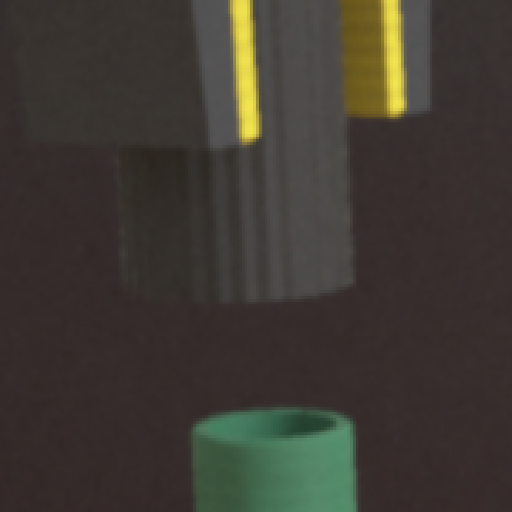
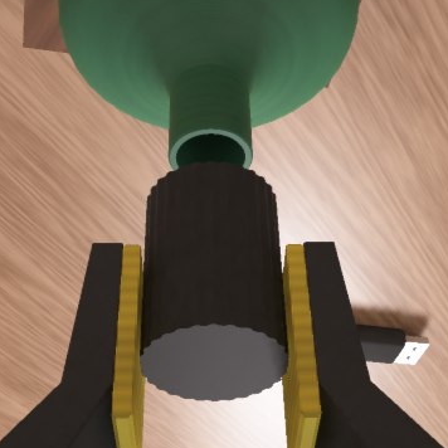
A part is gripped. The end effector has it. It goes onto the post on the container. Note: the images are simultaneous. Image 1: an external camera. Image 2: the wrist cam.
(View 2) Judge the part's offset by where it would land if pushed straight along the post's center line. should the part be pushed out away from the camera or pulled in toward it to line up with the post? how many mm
pushed out away from the camera, 3 mm
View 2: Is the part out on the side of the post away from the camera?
No
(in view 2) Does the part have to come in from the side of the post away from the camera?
No
